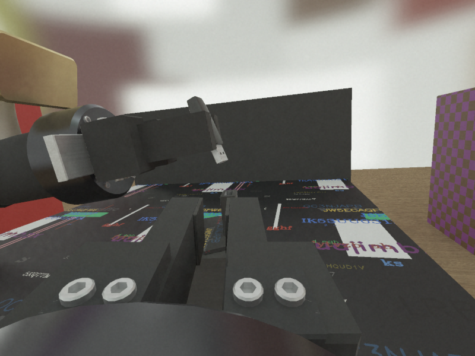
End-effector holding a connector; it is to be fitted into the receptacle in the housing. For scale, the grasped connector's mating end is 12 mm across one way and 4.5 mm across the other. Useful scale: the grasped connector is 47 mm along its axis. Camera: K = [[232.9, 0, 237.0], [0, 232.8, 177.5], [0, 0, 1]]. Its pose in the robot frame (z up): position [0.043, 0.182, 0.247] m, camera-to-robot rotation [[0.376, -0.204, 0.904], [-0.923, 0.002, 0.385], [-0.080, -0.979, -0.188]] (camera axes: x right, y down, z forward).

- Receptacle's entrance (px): (228, 192)
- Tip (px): (222, 162)
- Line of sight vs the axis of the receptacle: 75.7°
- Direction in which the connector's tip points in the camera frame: [0.41, 0.91, 0.03]
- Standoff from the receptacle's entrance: 21.5 mm
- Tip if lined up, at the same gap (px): (226, 162)
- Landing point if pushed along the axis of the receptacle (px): (225, 192)
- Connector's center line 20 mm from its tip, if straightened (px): (220, 132)
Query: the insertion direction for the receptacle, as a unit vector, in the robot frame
[0.00, 0.00, -1.00]
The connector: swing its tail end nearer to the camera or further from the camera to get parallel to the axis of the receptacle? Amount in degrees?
10.3° nearer
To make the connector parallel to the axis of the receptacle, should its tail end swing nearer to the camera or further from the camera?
Nearer
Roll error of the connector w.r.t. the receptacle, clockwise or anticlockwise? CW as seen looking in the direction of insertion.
Clockwise
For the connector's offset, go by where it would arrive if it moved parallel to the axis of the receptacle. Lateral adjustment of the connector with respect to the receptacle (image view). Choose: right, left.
Right
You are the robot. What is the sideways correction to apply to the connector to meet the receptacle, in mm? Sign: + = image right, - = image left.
+2.2 mm
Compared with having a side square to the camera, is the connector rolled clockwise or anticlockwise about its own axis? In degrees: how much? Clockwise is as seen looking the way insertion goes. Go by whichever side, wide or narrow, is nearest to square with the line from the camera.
20.7° clockwise
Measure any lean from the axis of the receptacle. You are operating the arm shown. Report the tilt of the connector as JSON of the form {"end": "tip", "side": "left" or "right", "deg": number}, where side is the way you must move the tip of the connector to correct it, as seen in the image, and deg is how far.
{"end": "tip", "side": "left", "deg": 19.3}
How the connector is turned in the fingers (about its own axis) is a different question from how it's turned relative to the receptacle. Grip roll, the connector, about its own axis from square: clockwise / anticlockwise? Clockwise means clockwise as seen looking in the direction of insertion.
Clockwise
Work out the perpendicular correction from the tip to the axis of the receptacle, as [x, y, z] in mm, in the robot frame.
[-1.6, -3.2, 0.0]
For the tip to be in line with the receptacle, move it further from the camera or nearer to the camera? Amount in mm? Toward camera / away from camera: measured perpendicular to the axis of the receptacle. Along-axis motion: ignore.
Hard to tell from this view: probably between 7.0 mm nearer and 5.0 mm further. I'd look again from closer, or from another side.
